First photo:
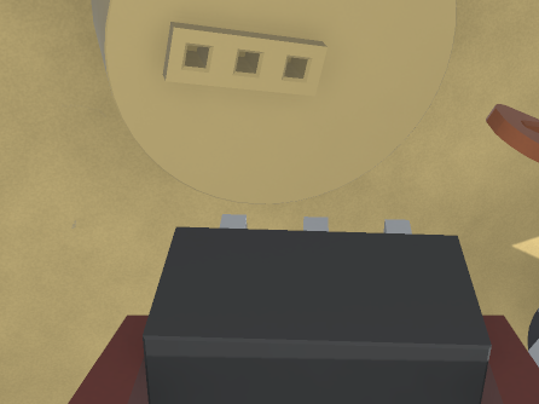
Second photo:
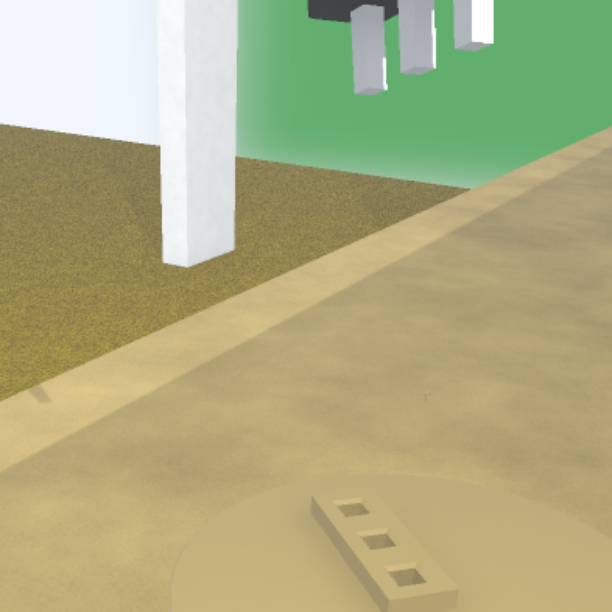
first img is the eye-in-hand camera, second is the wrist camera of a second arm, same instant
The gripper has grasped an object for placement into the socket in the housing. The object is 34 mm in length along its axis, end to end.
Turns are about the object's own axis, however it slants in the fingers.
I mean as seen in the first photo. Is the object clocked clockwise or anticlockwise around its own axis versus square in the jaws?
Clockwise
